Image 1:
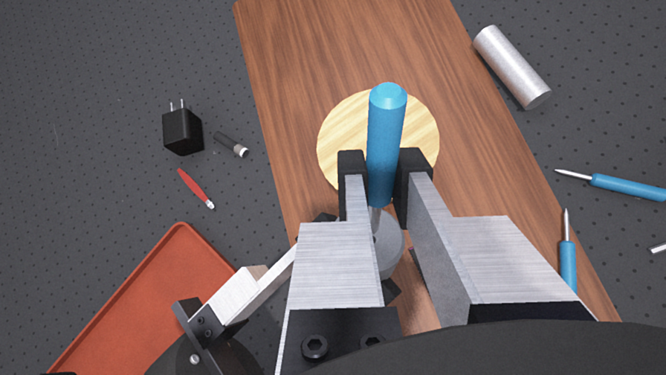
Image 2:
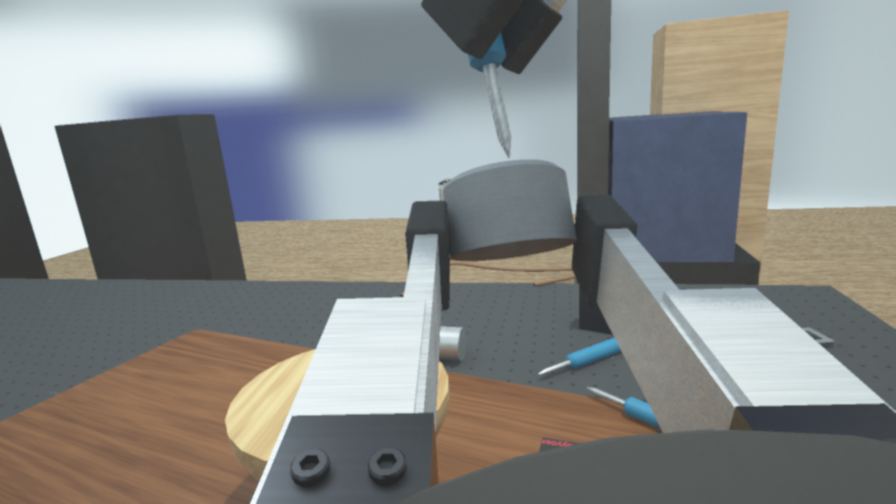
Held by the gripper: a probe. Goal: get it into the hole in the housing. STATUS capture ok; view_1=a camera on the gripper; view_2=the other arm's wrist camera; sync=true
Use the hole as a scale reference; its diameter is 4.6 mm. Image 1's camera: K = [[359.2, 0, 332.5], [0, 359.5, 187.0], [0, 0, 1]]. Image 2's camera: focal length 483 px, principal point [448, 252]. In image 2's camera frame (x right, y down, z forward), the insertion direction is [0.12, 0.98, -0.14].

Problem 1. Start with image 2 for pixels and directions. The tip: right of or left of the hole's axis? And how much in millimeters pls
right, 0.5 mm
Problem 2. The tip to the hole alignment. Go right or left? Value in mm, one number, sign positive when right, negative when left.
-0.5
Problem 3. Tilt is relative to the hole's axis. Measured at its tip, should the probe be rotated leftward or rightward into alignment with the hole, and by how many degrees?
Leftward, 4°
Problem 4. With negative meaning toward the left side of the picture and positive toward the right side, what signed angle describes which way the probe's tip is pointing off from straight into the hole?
+4°
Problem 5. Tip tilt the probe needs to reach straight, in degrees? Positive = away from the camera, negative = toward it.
-4°
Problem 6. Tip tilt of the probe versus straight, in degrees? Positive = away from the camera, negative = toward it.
+4°
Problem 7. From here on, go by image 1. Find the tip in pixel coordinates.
[373, 233]
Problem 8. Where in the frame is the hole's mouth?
[371, 238]
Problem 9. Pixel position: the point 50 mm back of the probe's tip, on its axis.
[381, 161]
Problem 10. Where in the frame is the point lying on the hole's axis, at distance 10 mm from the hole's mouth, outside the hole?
[374, 228]
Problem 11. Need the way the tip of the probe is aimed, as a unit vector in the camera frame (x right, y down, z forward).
[0.04, 0.59, 0.81]
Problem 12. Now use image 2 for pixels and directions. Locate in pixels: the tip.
[509, 157]
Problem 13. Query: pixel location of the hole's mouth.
[510, 177]
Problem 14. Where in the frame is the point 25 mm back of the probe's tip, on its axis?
[490, 73]
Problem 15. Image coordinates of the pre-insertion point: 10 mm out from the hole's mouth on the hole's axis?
[505, 143]
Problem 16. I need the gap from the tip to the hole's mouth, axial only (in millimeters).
5.7 mm
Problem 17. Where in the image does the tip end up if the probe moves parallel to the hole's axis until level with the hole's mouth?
[511, 176]
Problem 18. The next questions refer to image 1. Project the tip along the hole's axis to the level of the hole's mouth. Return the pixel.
[372, 239]
